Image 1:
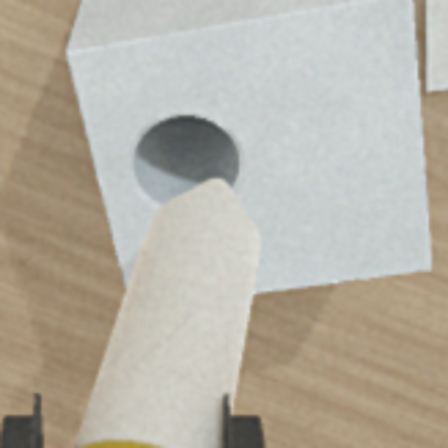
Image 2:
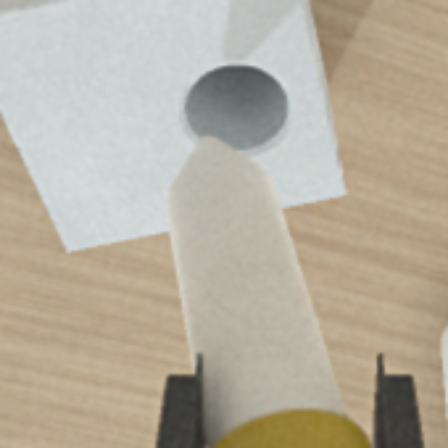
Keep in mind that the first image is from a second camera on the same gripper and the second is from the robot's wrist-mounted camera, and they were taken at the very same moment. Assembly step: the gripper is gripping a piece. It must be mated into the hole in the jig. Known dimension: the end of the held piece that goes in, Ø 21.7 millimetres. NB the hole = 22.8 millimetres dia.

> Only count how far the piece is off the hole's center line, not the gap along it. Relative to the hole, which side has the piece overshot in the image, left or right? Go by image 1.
Right
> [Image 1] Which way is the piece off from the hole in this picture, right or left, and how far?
Right, 6.5 mm
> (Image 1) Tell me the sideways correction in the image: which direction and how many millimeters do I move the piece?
Left, 6.5 mm
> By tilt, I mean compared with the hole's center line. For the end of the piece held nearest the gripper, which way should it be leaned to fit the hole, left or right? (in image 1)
right
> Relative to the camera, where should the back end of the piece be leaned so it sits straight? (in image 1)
Toward the camera
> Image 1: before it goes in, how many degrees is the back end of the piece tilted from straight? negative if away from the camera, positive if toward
-3°
